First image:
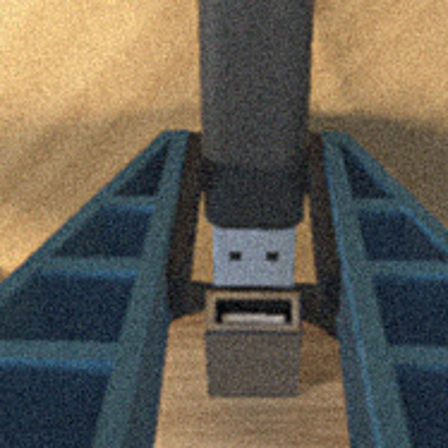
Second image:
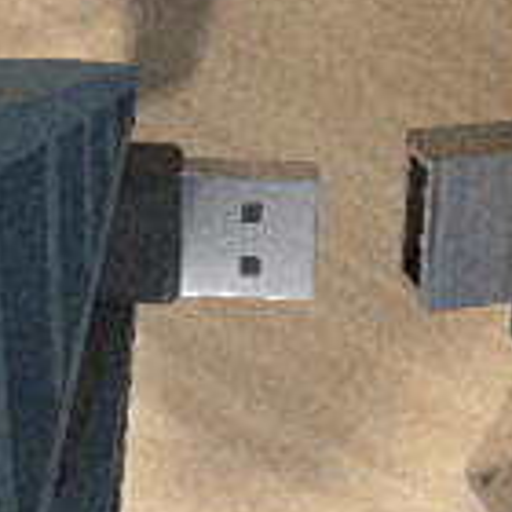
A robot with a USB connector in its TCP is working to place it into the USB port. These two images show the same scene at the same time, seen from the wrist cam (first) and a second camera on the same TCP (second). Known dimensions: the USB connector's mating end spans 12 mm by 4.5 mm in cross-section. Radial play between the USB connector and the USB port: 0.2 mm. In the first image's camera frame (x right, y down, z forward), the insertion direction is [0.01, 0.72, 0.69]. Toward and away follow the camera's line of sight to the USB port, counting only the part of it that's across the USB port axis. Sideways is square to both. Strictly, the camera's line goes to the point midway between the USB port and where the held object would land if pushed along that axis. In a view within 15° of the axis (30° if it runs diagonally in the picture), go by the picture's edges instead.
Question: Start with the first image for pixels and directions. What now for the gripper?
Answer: Swing the USB connector's tail end 14° nearer to the camera, pivoting on its tip. Then push it straight in.
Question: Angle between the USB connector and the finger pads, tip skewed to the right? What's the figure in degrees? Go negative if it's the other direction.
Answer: 0
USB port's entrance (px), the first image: [253, 311]
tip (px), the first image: [253, 276]
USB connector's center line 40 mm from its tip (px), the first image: [255, 33]
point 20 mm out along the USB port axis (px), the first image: [254, 232]
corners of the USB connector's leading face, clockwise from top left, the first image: [215, 266], [292, 267], [293, 287], [213, 286]
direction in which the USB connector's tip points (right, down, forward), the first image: [0.00, 0.87, 0.50]
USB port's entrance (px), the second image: [415, 221]
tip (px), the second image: [316, 230]
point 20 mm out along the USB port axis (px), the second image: [196, 239]
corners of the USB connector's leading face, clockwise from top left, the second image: [318, 160], [320, 179], [314, 300], [312, 277]
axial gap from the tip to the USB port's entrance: 9 mm
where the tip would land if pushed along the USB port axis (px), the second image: [415, 221]
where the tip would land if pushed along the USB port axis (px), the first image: [253, 311]
